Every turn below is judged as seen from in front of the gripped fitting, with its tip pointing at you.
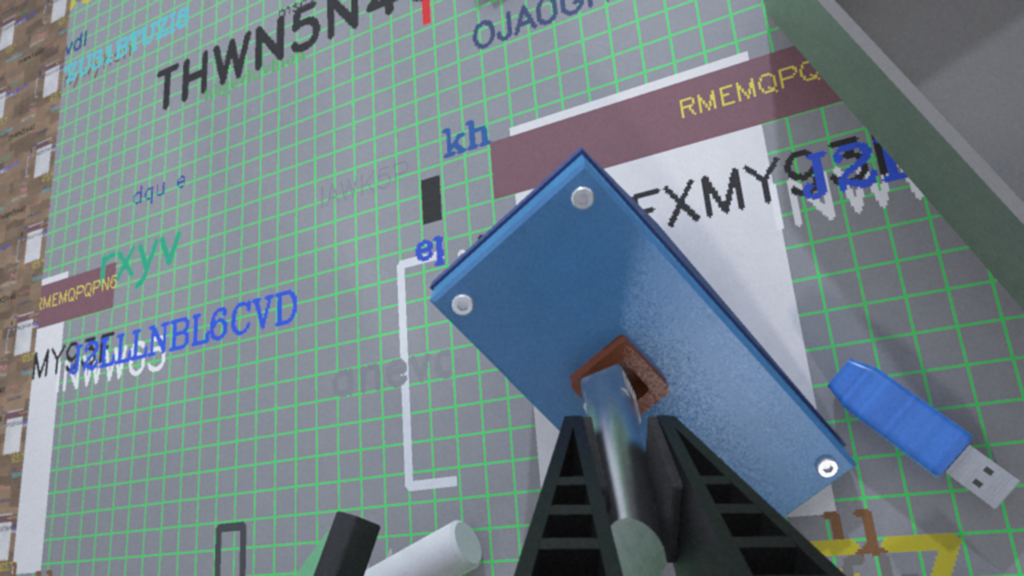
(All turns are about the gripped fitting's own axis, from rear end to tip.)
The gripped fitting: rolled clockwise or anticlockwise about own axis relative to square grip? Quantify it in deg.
clockwise, 27°

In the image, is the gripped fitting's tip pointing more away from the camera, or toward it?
away
